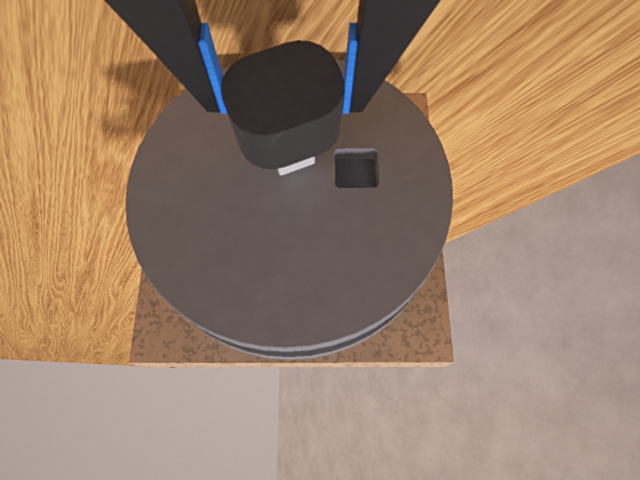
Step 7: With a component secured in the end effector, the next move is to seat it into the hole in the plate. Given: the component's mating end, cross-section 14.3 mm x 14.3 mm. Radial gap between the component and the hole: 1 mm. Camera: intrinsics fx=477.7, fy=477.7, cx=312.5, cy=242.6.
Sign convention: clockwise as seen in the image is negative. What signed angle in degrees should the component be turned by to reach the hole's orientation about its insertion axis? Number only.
-21
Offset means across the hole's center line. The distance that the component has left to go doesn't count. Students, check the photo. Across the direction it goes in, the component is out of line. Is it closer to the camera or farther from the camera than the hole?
Farther
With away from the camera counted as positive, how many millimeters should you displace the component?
-5.5 mm
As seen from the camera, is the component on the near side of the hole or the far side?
far
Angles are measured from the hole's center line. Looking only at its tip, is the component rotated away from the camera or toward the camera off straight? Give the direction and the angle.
Away from the camera, 6°
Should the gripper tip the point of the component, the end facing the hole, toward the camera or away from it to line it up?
Toward the camera
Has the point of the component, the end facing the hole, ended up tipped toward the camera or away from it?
Away from it
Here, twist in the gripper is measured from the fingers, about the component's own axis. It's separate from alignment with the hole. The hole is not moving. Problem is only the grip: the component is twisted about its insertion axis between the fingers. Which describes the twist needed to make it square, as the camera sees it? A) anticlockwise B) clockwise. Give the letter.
B
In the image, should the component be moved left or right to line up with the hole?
Right
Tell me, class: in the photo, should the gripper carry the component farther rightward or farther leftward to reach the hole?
It should carry it farther rightward.
